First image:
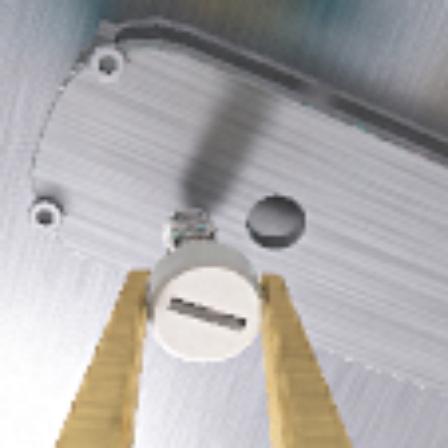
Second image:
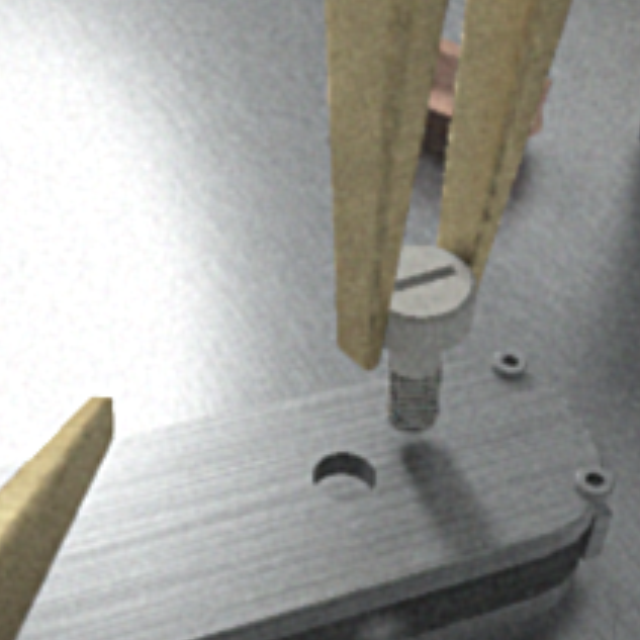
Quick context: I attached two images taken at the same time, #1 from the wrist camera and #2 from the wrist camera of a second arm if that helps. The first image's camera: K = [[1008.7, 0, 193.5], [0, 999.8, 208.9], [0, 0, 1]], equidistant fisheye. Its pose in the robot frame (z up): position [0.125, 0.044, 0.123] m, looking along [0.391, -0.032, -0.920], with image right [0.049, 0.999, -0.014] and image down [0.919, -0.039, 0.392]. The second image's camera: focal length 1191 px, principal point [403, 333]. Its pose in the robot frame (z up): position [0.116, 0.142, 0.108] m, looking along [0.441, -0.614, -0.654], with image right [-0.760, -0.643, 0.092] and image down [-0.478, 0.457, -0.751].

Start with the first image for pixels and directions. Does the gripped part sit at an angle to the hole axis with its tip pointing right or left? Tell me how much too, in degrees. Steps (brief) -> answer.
Tip at [188, 230]
20 mm back along its center line: [201, 288]
If it were straight, that would be at [186, 291]
The difference has a component of 15.9 px right
At about 7.44 px/mm, that's 15.9 / 7.44 = 2.1 mm
Its back end leans asin(2.1 / 20) = 6° that way, so its tip points left
Answer: left, 6°
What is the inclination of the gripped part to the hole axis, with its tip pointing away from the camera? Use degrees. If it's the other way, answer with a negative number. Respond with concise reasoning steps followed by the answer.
If it were straight, the gripped part would be seen about 24° from end-on
It's seen about 24° from end-on
Its back end leans 24 - 24 = 0°
Answer: 0
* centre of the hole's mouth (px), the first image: [276, 222]
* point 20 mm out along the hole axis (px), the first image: [284, 280]
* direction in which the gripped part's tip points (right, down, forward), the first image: [-0.09, -0.37, 0.92]
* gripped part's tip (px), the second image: [411, 414]
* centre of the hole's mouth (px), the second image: [344, 476]
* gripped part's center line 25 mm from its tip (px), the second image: [418, 294]
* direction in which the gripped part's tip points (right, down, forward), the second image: [-0.03, 0.69, 0.72]
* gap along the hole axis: 3.5 mm
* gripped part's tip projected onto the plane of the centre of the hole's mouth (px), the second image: [409, 431]
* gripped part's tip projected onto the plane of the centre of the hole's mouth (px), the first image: [189, 221]
